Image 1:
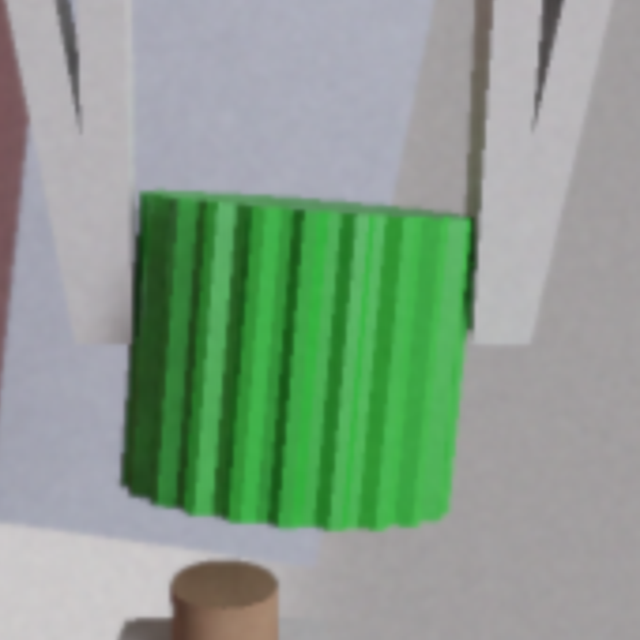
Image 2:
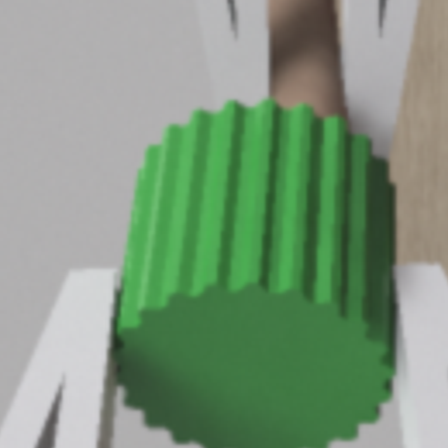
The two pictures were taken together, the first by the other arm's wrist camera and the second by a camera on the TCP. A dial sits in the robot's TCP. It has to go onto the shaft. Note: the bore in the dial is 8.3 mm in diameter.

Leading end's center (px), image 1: [283, 495]
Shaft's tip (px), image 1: [224, 583]
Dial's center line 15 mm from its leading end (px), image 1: [301, 289]
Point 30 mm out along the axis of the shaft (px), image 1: [224, 190]
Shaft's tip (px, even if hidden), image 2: [310, 152]
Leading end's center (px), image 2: [266, 192]
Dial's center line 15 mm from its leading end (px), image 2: [255, 320]
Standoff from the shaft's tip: 7.3 mm
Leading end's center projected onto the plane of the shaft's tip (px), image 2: [265, 151]
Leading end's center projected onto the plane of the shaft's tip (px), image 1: [282, 585]
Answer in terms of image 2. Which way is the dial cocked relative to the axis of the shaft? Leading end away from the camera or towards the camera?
Towards
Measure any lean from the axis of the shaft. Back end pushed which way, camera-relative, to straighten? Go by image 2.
Toward the camera.
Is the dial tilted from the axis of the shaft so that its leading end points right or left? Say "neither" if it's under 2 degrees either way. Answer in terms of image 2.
Right
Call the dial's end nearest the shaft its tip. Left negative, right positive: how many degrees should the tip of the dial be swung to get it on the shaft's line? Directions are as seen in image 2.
-5°
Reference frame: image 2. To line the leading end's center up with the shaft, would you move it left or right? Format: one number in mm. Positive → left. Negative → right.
-4.3
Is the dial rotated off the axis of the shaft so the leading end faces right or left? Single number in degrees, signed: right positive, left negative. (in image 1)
-4
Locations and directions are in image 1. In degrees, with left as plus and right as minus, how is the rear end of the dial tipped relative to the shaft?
-4°
